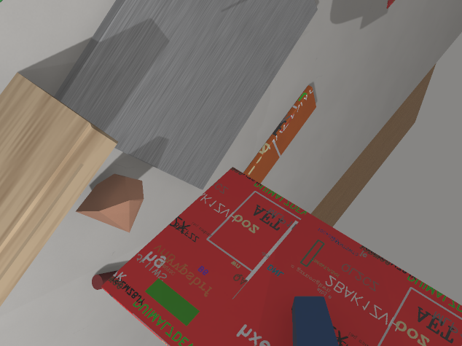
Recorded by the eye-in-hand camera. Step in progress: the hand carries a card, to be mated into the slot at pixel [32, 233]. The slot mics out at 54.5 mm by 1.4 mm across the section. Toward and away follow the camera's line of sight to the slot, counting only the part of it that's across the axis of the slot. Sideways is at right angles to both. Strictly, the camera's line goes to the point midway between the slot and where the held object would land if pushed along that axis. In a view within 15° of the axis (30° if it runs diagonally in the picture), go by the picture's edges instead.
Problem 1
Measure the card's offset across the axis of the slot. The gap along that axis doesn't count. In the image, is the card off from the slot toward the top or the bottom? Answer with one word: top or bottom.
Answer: top
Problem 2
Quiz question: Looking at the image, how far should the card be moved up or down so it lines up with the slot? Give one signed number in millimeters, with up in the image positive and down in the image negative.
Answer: -30.0 mm
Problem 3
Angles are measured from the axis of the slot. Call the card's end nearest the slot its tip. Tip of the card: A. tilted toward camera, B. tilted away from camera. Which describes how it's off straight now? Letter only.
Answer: A
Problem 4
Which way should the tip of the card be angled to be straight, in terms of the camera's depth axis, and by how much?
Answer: Away from the camera, 3°
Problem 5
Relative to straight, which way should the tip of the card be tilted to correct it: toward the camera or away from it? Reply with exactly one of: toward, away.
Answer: away
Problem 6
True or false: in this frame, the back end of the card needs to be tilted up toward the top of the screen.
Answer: False
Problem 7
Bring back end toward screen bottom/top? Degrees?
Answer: Toward screen bottom, 2°
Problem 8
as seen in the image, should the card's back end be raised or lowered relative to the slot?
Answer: it should be lowered.
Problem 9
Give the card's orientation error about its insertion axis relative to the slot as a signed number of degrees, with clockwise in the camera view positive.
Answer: 31°
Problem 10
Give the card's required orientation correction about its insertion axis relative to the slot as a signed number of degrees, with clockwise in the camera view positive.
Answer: -31°
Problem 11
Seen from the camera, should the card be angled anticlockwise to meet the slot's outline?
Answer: Yes
